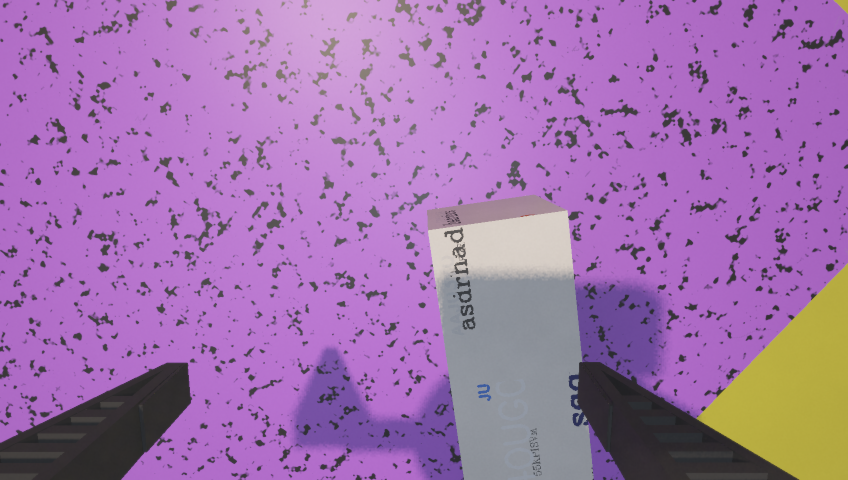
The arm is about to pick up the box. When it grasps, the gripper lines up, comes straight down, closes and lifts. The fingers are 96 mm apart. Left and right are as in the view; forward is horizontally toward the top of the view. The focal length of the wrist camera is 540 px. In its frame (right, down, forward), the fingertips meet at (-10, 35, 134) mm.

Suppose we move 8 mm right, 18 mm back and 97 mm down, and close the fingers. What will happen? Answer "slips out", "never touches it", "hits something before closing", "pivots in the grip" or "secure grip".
hits something before closing

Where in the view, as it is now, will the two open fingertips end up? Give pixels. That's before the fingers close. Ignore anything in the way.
(307, 322) and (531, 322)

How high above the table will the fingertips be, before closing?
12 mm

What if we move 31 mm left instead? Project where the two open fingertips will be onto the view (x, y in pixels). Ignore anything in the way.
(65, 382) and (453, 382)

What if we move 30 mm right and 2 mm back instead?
(311, 390) and (699, 389)

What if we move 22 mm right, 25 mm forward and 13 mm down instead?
(285, 271) and (650, 270)

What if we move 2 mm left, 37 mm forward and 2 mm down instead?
(175, 234) and (576, 233)

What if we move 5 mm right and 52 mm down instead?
(270, 316) and (551, 315)
